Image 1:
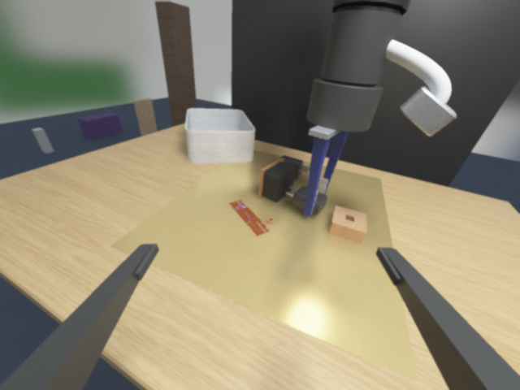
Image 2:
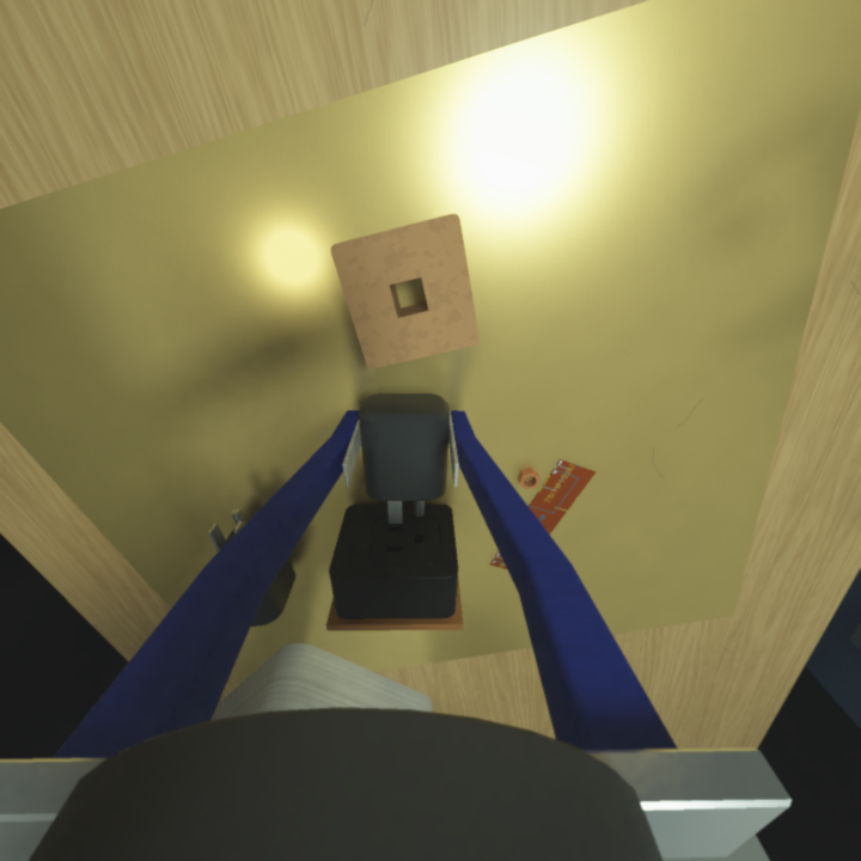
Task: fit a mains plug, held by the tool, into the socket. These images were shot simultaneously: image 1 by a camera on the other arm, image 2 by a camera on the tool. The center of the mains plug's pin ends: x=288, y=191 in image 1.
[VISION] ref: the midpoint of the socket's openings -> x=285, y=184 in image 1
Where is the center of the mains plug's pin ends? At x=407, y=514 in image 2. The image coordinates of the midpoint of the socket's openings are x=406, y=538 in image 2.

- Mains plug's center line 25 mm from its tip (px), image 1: x=302, y=197
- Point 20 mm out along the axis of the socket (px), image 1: x=296, y=189
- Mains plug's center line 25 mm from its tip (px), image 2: x=406, y=471
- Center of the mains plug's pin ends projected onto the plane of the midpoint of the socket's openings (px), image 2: x=407, y=525
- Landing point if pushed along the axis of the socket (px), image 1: x=284, y=189
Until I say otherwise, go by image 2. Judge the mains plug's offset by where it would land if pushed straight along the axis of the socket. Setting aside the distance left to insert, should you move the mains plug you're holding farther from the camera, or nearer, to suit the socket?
Nearer
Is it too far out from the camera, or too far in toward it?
Too far out from the camera, 8.8 mm.
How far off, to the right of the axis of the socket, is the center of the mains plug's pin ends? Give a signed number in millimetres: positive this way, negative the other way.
0.7
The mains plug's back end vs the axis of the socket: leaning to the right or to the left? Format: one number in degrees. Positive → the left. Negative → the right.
0
